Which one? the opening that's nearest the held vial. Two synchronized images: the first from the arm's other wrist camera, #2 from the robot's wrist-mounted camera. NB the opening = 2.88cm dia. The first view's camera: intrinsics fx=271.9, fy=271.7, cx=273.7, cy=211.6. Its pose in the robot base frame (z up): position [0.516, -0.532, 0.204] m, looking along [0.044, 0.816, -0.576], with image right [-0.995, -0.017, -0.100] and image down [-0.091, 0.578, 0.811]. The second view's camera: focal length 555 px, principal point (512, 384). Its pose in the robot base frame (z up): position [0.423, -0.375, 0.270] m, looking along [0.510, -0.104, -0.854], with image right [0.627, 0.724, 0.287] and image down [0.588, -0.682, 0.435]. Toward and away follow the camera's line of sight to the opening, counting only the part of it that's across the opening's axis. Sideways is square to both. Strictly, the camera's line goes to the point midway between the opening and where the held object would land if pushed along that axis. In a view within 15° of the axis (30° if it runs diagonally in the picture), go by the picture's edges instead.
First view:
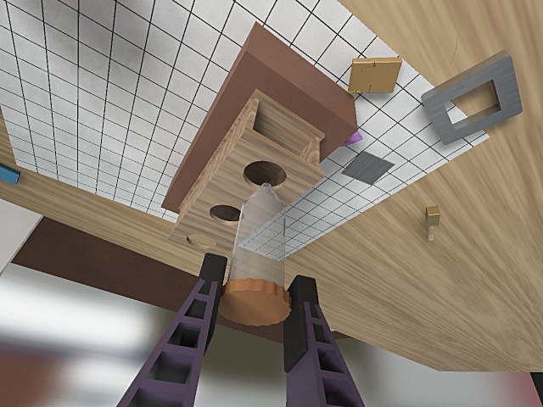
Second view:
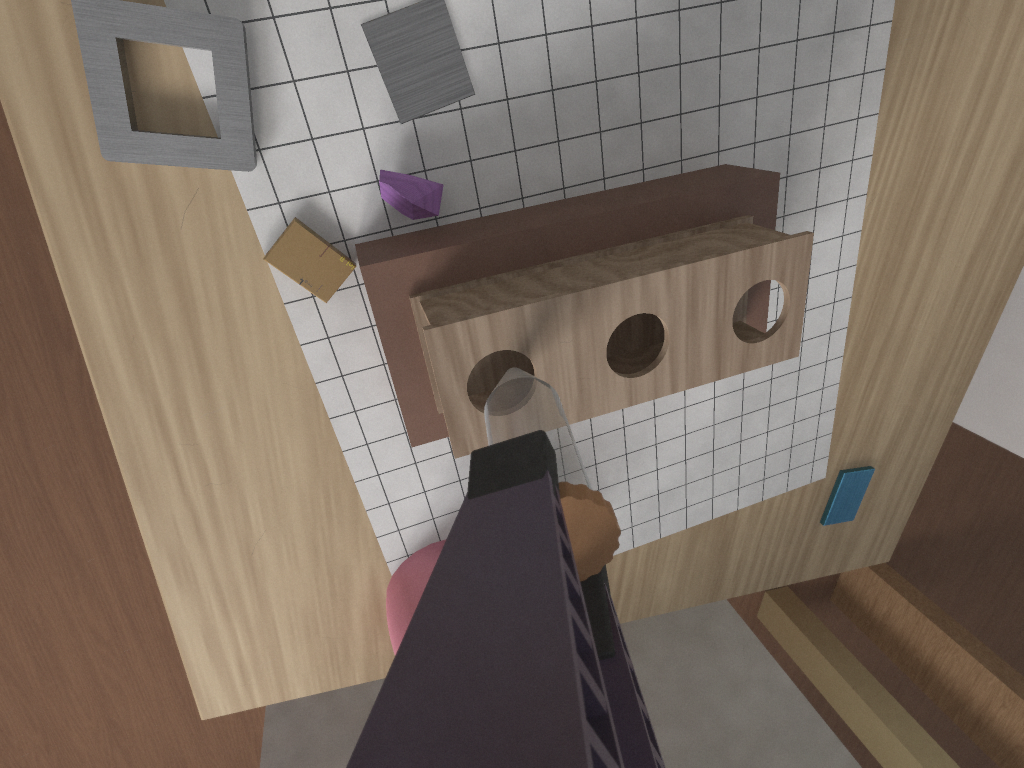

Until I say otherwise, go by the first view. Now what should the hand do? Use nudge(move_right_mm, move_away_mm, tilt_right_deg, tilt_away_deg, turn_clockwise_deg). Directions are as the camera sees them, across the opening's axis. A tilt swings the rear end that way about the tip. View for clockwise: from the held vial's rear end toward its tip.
nudge(-2.0, -5.7, -1, 11, 0)
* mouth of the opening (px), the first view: (264, 176)
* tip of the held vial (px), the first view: (266, 186)
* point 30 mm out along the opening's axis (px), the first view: (258, 214)
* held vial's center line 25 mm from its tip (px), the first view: (263, 213)
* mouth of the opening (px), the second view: (502, 383)
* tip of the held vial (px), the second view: (513, 375)
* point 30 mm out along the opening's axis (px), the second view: (526, 421)
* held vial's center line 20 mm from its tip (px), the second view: (521, 403)
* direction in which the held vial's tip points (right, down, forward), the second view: [-0.12, -0.52, 0.84]
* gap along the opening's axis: 3.3 mm
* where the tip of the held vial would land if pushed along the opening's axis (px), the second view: (511, 371)
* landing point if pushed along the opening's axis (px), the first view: (267, 183)
